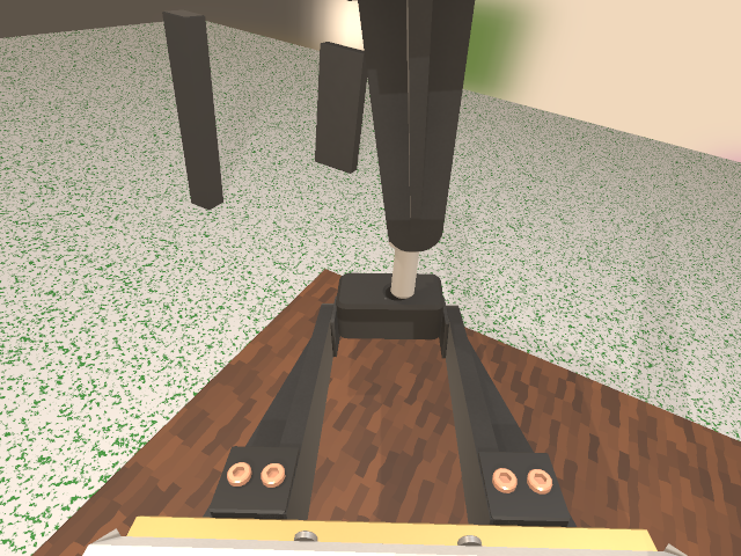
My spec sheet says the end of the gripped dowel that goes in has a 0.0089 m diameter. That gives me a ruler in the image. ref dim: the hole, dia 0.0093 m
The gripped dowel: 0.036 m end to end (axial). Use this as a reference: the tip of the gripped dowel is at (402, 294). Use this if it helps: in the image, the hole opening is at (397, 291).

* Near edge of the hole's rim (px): (396, 298)
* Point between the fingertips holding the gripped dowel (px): (413, 224)
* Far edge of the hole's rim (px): (397, 283)
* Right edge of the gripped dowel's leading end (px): (410, 295)
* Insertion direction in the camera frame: [0.01, 0.78, 0.62]
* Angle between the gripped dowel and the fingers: 22 degrees
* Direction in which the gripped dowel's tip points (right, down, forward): [-0.08, 0.90, 0.42]

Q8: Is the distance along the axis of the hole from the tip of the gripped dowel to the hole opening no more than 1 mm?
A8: Yes
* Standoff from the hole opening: 1 mm
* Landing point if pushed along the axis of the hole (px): (401, 296)

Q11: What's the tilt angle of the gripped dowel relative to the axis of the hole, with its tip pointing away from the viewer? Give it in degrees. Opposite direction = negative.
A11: -14

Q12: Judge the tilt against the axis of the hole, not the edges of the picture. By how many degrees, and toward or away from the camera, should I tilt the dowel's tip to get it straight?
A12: 14 degrees, away from the camera.

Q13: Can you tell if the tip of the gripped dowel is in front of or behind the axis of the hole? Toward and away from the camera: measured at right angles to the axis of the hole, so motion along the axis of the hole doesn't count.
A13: In front

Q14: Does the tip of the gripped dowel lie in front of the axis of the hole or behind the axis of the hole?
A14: In front

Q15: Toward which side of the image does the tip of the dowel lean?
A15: Left
